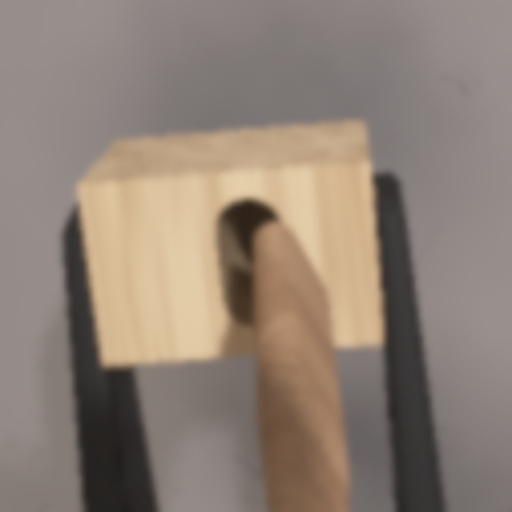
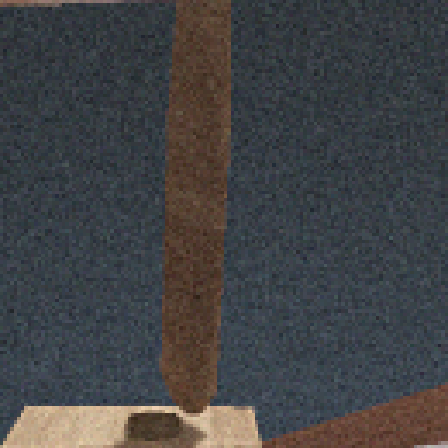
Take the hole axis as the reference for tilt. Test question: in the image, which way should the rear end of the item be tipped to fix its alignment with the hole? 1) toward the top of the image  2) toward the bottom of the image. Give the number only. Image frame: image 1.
1

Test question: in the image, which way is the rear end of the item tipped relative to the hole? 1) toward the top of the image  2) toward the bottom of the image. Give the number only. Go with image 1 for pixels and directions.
2

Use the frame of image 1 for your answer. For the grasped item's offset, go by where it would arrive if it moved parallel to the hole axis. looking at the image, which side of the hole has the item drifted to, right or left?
right

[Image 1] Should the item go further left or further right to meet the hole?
left

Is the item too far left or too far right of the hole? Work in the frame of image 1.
right

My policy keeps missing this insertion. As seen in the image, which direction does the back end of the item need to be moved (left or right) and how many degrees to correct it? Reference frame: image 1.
Left, 3 degrees

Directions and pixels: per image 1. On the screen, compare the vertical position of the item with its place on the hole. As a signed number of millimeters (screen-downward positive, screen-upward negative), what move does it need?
+1.7 mm

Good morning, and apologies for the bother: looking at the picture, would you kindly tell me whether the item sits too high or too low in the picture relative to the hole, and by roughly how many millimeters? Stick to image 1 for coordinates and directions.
Too high, by 1.7 mm

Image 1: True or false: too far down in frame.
False

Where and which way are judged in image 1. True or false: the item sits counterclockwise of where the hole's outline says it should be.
True.

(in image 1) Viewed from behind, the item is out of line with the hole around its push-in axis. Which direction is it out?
Counterclockwise

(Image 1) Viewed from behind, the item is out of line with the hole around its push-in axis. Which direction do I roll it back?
Clockwise
